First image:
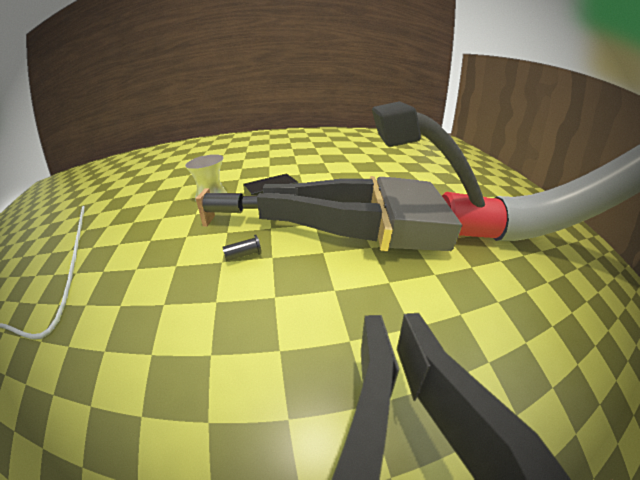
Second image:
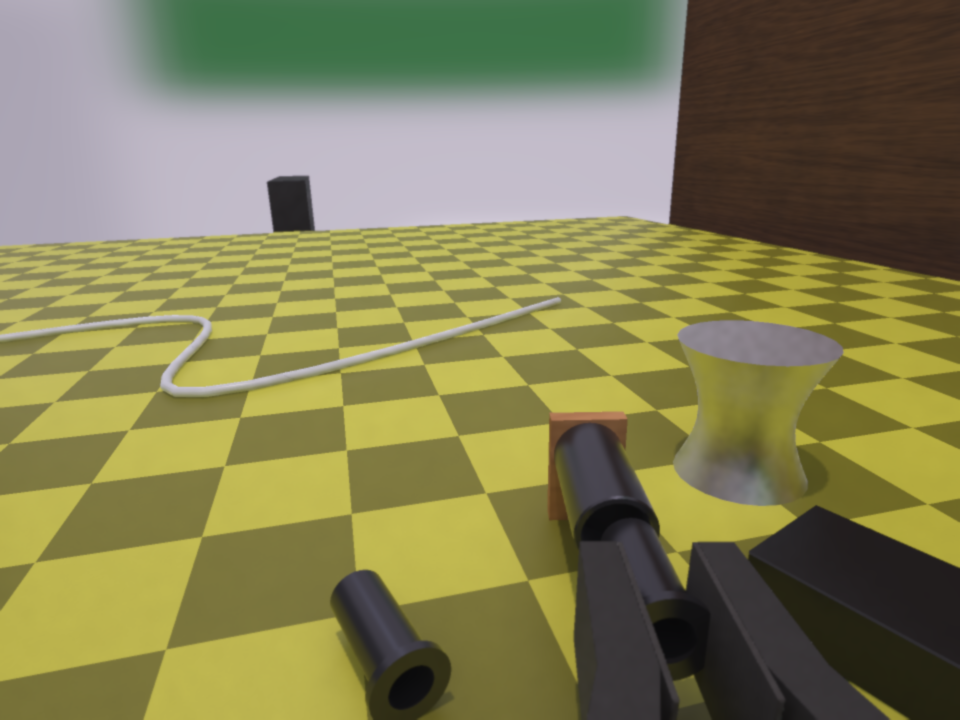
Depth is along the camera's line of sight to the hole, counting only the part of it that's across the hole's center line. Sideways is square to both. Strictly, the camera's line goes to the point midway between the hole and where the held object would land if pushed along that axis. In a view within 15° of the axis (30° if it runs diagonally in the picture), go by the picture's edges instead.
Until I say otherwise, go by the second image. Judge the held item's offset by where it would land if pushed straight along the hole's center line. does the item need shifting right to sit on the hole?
no
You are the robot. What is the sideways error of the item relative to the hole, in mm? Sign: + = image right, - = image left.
+1.8 mm
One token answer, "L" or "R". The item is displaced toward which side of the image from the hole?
R
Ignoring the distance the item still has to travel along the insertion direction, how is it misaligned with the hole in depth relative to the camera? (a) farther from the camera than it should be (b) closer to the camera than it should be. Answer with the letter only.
a
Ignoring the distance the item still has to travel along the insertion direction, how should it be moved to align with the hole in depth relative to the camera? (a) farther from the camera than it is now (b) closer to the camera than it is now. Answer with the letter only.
b
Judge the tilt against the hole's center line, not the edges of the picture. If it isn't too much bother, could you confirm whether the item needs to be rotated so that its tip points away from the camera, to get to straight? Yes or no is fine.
No
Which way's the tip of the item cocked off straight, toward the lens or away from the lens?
Away
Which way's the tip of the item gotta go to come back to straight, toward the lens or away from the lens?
Toward
